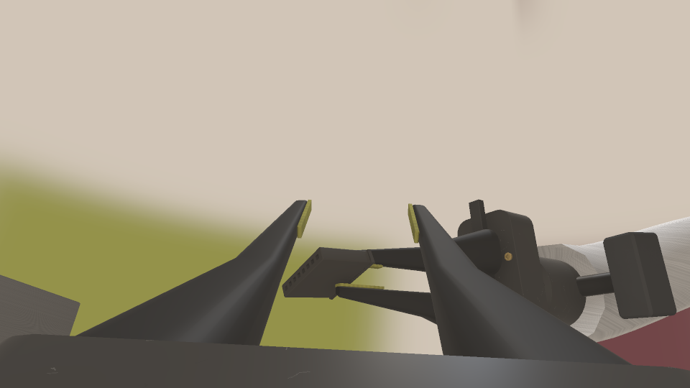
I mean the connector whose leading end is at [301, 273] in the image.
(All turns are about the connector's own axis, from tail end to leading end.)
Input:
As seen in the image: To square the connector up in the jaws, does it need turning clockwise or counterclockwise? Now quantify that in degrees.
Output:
19° clockwise

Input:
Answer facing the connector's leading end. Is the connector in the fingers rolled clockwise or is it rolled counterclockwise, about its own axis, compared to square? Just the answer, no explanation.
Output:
Counterclockwise

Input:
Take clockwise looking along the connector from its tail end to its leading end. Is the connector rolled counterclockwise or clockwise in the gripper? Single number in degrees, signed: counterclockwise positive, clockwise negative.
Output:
-19

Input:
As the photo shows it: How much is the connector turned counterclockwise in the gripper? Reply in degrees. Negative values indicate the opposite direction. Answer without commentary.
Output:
19
